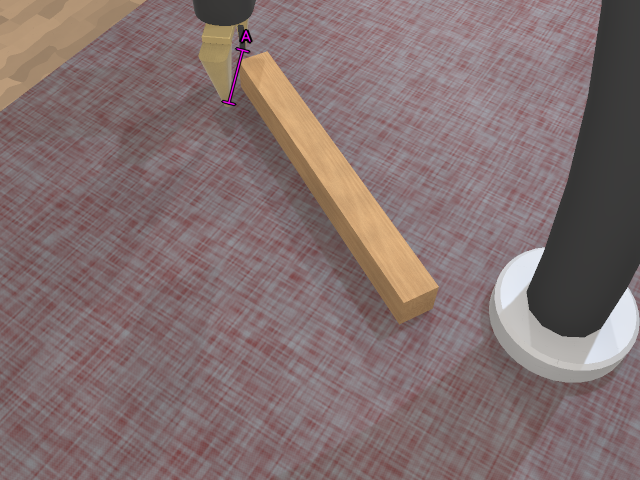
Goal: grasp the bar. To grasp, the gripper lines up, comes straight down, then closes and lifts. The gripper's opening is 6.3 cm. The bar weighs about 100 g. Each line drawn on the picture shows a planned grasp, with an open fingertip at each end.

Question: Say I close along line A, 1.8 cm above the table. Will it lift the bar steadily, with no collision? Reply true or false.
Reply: false
